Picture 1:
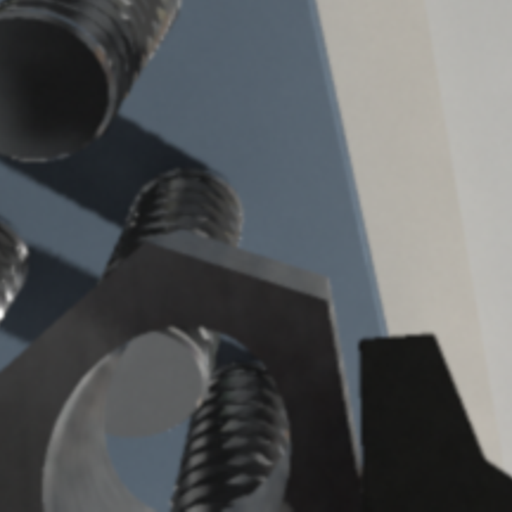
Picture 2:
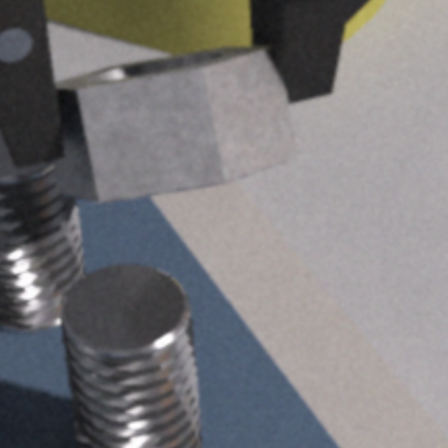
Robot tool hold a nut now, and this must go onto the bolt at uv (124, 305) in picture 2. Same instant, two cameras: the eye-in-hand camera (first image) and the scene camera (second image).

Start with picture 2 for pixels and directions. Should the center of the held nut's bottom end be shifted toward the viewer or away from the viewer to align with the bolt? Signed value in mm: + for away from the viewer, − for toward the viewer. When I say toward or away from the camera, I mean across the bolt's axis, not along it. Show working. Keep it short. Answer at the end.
Picture 2: leading end at [177, 176], bolt at [124, 305]
Picture 1: leading end at [202, 402], bolt at [132, 384]
Let g be the gap along the axis, d the offset away from picture 2's camera, and s the offset to the right in picture 2
s ≈ 7.8 mm
In picture 2 it looks 14.7 mm out along the axis: 0.71 g + 0.7 d - 0.02 s = 14.7
In picture 1 it looks 0.3 mm out along the axis: 0.75 g - 0.65 d - 0.09 s = 0.3
Solving: g = 10.5 mm, d = 10.6 mm
=> -10.6
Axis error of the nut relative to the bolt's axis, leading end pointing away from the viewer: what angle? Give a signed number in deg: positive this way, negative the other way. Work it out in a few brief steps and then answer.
If it were straight, the nut would be seen about 49° from end-on
It's seen about 82° from end-on
Its rear end leans 82 - 49 = 33° away from the viewer, so its leading end points toward the viewer
=> -33
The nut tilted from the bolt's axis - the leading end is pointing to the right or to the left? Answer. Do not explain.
Right
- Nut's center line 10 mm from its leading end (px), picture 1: [179, 442]
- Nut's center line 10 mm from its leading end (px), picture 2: [161, 95]
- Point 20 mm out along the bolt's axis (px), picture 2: [110, 180]
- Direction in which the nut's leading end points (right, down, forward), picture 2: [0.19, 0.98, -0.02]
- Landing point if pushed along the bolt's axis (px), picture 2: [182, 240]
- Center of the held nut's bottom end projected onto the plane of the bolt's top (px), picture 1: [222, 312]
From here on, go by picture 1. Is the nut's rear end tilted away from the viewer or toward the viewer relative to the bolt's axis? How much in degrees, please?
Toward, 33°
